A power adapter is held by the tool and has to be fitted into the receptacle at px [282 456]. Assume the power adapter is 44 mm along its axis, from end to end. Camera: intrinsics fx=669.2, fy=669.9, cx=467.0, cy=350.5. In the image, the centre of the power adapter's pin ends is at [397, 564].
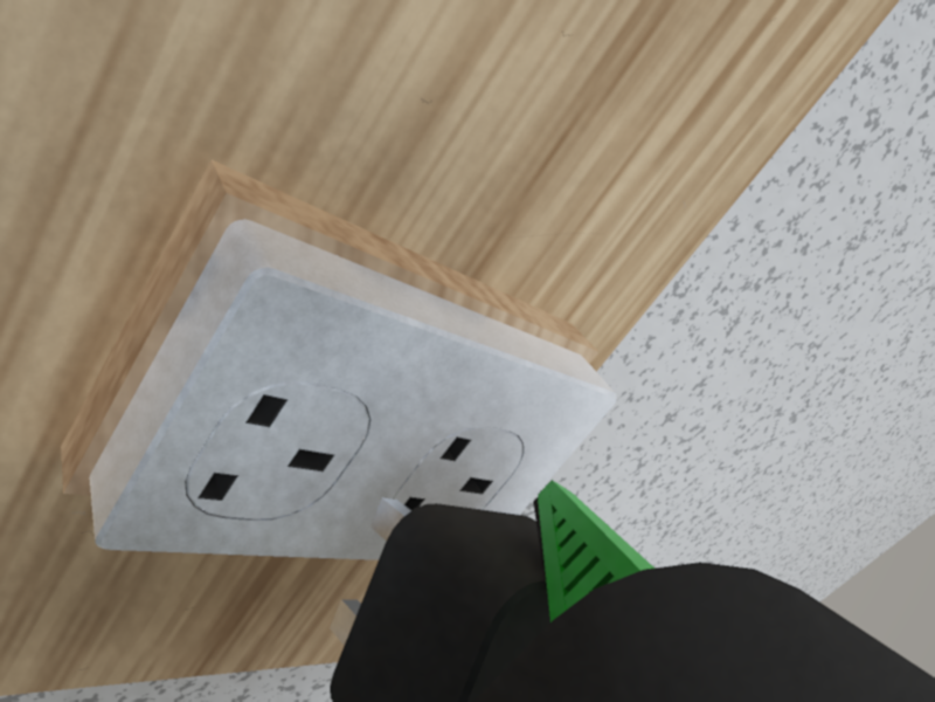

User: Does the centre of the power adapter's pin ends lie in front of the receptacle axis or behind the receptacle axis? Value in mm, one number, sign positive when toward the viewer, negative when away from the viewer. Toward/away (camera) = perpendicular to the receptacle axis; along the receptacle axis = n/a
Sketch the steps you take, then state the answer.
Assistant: Tip at [397, 564], receptacle at [282, 456]
Gap along the axis ≈ 27.6 mm
Pushed straight in, it lands at [355, 470]
Its miss has a component of 41.8 px away from the viewer
Scale that way ≈ 2.81 px/mm
Offset = 41.8 / 2.81 = 14.9 mm
So: -14.9

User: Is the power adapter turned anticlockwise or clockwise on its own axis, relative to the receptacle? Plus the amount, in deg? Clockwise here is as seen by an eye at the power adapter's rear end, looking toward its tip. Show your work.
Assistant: Across its tip, its midline runs from [373, 625] to [422, 502]
Matched to the receptacle, that would run from [374, 625] to [421, 502]
So it's rolled about 1° clockwise
So: 1 deg clockwise

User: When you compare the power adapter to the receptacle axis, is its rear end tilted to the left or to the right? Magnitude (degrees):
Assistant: 16 deg right

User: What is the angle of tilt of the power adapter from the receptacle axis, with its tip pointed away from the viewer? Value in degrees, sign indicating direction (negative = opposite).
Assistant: 15

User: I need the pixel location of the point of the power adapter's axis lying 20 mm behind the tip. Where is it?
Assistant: [456, 617]

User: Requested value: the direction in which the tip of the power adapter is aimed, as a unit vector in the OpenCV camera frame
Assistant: [-0.63, -0.28, 0.73]

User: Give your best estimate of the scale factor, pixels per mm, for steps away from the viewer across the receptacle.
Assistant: 3.0

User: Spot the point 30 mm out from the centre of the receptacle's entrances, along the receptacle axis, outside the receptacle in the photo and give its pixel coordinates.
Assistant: [322, 568]

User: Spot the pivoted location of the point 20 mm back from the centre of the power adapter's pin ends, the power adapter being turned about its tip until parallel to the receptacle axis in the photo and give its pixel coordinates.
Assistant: [436, 648]

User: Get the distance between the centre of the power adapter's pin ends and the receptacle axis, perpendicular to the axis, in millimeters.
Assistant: 20.2
